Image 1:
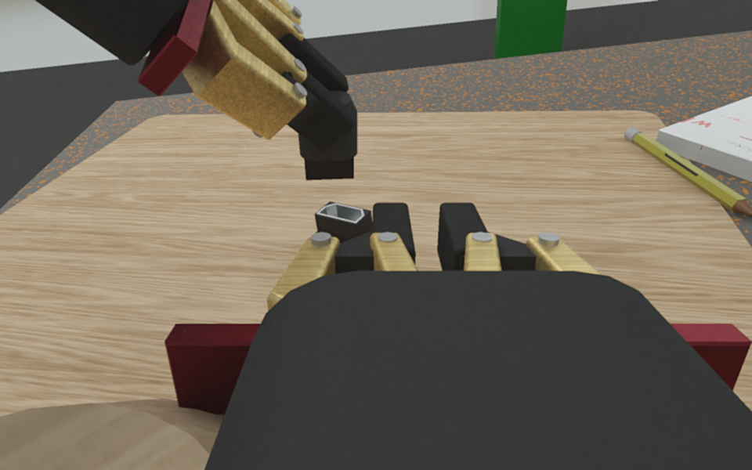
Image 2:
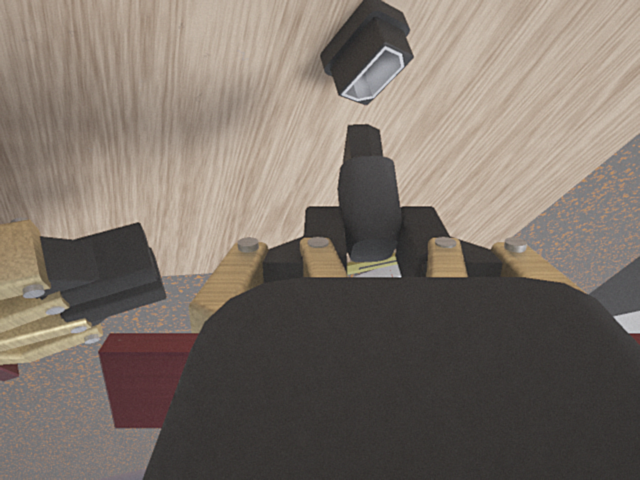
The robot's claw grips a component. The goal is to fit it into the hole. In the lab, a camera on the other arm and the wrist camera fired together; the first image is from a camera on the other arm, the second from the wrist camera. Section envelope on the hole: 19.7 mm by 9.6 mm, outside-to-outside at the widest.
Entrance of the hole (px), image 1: (342, 212)
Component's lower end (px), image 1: (329, 173)
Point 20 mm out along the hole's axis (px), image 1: (336, 172)
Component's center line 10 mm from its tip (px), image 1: (328, 152)
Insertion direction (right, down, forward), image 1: [0.08, 0.83, 0.56]
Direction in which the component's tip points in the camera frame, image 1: [-0.02, 0.75, 0.66]
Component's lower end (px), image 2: (360, 142)
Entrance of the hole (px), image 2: (375, 77)
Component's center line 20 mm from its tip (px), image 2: (368, 206)
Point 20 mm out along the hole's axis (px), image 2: (393, 127)
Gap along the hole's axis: 26 mm
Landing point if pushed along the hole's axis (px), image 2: (339, 76)
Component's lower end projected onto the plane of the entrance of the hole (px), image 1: (337, 226)
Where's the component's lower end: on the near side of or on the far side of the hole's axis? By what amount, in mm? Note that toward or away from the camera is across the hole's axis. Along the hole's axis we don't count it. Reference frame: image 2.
Near side, 6 mm
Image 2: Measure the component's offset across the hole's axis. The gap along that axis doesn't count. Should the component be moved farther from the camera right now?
Yes
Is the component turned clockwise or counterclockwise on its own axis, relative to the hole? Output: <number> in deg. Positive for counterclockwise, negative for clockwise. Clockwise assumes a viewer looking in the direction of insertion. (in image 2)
+35
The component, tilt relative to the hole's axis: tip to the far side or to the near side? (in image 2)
Near side
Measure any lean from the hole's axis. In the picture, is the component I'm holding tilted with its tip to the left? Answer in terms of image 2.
No
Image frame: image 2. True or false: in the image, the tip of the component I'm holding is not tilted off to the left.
True
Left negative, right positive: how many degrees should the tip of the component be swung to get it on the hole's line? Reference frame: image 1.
5°
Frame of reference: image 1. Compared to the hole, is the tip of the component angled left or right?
Left.
